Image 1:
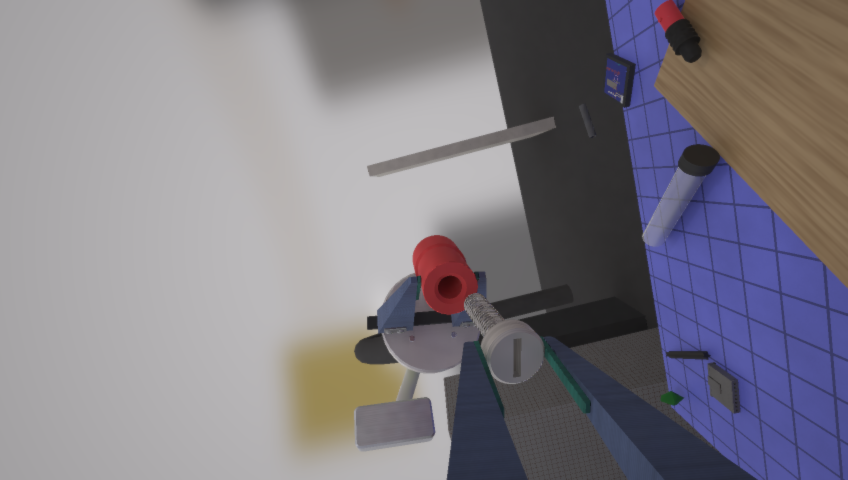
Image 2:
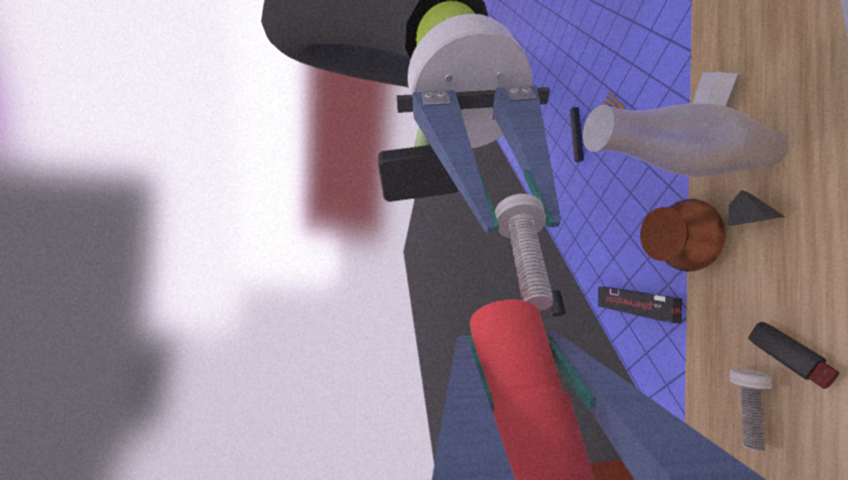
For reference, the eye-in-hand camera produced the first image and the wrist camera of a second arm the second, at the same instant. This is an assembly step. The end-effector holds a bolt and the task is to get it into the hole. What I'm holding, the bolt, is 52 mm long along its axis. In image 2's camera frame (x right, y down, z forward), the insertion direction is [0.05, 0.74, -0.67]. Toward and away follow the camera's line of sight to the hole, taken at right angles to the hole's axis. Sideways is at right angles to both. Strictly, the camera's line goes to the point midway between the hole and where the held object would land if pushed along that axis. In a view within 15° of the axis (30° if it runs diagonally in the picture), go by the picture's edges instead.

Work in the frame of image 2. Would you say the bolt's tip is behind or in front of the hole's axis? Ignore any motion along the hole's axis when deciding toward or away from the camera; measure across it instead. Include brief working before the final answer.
Image 2: tip at [538, 303], hole at [504, 318]
Image 1: tip at [474, 303], hole at [450, 288]
Let g be the gap along the axis, d the offset away from image 2's camera, and s the offset to the right in image 2
s ≈ 14.0 mm
In image 2 it looks 3.0 mm out along the axis: 0.88 g - 0.48 d + 0.02 s = 3.0
In image 1 it looks 7.7 mm across the axis (right is positive): 0.65 d + 0.76 s = 7.7
Solving: g = 0.6 mm, d = -4.5 mm
Answer: in front

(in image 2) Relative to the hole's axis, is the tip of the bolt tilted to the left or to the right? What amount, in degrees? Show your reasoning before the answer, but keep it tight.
Tip at [538, 303]
50 mm back along its center line: [518, 213]
If it were straight, that would be at [511, 214]
The difference has a component of 7.3 px to the right
At about 2.17 px/mm, that's 7.3 / 2.17 = 3.4 mm
Its rear end leans asin(3.4 / 50) = 4° that way, so its tip points to the left
Answer: left, 4 degrees
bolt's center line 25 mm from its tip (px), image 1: [491, 325]
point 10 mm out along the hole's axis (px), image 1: [454, 296]
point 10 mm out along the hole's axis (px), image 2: [499, 297]
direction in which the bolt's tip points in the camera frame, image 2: [-0.02, 0.74, -0.67]
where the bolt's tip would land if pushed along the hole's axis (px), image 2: [538, 305]
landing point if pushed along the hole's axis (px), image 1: [474, 303]

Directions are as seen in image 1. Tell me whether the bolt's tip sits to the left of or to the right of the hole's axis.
right

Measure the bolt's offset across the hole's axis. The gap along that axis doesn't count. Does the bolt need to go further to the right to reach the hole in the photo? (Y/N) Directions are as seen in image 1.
N
